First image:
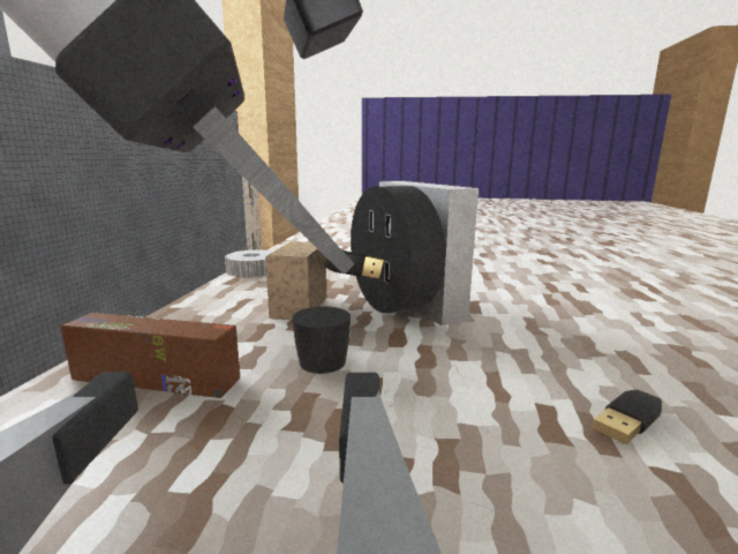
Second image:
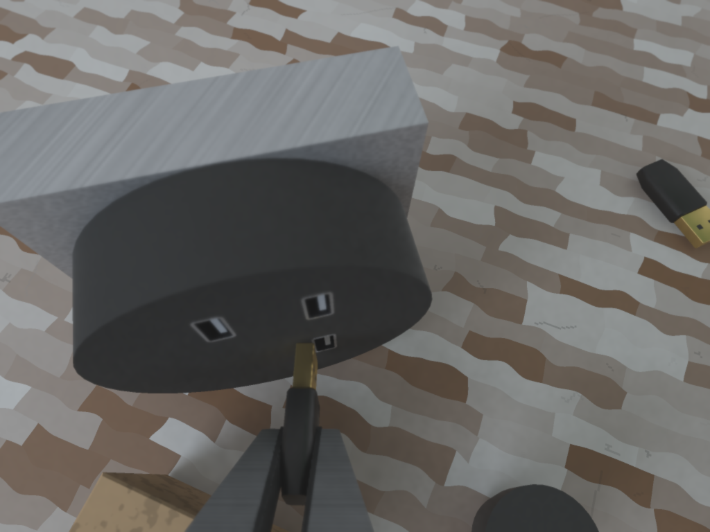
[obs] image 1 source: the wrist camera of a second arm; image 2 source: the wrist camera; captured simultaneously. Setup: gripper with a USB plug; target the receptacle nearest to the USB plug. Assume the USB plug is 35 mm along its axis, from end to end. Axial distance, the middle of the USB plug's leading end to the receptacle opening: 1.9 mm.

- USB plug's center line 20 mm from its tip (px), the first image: (350, 263)
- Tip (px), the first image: (380, 268)
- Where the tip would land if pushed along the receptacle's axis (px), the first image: (383, 268)
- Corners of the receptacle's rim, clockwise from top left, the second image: (313, 339), (333, 334), (334, 347), (316, 351)

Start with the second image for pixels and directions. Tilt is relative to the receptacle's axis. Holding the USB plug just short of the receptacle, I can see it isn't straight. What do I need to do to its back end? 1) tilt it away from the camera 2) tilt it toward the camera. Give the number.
1

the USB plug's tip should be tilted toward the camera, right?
yes
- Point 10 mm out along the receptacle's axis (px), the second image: (333, 380)

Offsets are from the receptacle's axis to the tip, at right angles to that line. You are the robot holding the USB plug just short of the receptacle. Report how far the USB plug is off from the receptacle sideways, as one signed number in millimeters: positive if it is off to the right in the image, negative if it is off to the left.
-5.0 mm

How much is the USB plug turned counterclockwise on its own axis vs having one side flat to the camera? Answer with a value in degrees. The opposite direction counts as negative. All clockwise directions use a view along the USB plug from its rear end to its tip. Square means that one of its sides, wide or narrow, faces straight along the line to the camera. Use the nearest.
7
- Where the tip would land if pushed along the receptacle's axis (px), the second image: (306, 346)
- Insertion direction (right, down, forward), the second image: [-0.24, -0.89, 0.40]
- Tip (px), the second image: (307, 353)

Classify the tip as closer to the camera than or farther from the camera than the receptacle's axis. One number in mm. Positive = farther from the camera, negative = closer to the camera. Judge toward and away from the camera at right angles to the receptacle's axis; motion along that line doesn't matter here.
-1.4

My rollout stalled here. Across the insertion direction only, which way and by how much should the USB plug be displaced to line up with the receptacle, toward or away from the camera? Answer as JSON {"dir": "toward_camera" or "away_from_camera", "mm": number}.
{"dir": "away_from_camera", "mm": 1.4}
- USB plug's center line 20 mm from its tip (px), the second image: (301, 430)
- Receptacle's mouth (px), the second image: (324, 343)

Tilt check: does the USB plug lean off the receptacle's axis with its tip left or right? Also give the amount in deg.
14° right

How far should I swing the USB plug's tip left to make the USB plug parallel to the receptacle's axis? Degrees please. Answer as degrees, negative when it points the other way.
14
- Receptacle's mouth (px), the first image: (387, 272)
